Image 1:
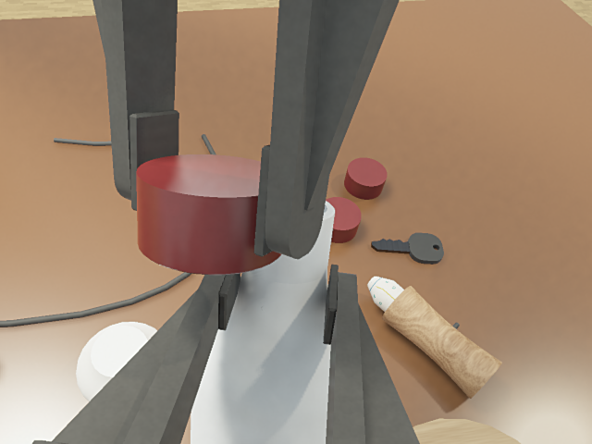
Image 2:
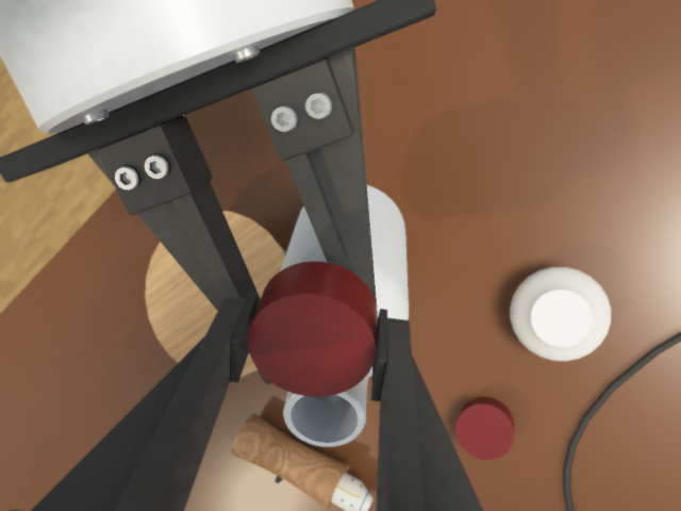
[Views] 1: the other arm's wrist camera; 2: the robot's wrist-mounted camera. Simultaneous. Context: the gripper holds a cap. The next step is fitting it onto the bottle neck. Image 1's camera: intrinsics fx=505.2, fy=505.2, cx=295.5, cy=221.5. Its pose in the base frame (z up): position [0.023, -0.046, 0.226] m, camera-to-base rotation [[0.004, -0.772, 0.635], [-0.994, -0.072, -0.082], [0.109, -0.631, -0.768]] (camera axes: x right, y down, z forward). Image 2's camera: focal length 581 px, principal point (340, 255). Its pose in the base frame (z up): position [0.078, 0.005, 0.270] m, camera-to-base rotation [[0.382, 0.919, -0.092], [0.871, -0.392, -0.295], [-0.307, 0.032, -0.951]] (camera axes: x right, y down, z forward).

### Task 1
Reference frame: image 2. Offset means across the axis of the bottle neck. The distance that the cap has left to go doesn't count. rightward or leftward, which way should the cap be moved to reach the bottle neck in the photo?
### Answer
rightward
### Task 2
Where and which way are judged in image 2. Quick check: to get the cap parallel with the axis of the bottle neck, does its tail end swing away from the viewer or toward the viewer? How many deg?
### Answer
0°
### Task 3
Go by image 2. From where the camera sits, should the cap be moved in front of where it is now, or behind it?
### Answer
behind
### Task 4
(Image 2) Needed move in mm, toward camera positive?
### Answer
-31.6 mm
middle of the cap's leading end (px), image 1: (212, 242)
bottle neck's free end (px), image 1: (291, 204)
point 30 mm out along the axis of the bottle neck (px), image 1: (305, 68)
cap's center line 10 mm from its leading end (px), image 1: (215, 187)
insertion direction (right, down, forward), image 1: [-0.10, 0.93, 0.36]
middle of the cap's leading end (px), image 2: (318, 311)
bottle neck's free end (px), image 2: (324, 418)
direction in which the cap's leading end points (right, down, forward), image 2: [0.08, -0.48, 0.87]
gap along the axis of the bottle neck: 1.8 mm
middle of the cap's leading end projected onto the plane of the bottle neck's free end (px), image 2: (319, 306)
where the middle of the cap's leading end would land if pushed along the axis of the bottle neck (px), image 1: (212, 252)
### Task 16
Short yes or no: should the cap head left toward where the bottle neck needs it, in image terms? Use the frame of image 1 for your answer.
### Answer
No
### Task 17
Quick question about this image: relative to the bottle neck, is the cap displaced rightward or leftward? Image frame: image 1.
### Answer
It's displaced leftward.
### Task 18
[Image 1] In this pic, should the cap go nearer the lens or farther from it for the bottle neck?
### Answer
Farther
